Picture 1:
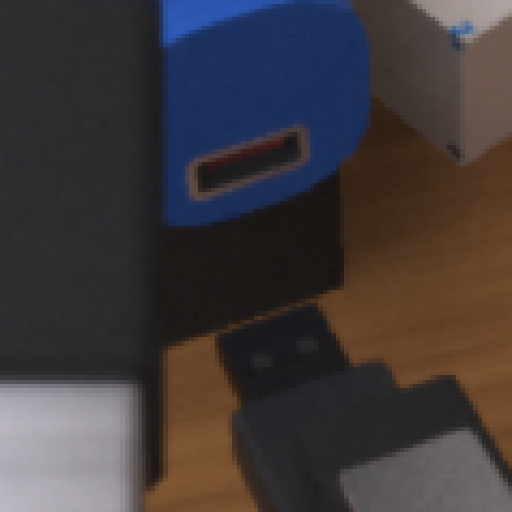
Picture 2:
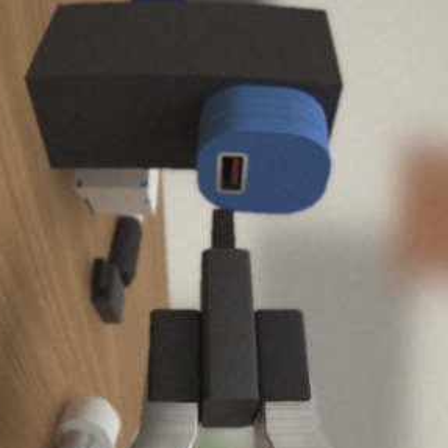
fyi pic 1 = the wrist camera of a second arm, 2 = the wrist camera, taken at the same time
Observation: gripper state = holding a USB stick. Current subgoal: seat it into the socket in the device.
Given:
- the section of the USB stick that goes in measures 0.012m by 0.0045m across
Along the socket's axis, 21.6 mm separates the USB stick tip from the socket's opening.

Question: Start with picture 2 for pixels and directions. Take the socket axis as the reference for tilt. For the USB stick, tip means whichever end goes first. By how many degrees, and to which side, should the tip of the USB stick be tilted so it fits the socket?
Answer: 4° to the right
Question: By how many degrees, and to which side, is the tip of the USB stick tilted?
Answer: 4° to the left
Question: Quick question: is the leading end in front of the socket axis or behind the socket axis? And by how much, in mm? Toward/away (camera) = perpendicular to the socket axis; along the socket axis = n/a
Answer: 6.5 mm in front
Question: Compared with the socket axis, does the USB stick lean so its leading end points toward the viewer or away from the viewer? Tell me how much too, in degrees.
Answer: 0 deg
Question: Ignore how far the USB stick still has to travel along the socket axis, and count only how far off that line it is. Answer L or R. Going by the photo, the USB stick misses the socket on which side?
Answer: L
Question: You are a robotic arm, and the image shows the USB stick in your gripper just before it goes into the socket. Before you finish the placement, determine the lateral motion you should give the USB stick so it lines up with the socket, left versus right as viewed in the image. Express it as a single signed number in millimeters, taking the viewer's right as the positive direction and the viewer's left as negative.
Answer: +2.0 mm
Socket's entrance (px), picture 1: (248, 162)
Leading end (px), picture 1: (266, 329)
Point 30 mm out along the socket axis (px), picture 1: (350, 357)
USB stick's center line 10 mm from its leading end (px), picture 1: (301, 395)
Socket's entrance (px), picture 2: (231, 173)
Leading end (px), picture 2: (221, 225)
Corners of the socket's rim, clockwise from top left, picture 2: (221, 155), (243, 156), (240, 190), (220, 189)
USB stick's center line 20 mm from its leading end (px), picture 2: (224, 305)
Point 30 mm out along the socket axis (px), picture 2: (228, 274)
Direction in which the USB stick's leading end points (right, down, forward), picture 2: [0.00, -0.89, 0.46]
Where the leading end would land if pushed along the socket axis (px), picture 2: (224, 155)
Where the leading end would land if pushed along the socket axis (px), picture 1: (197, 191)
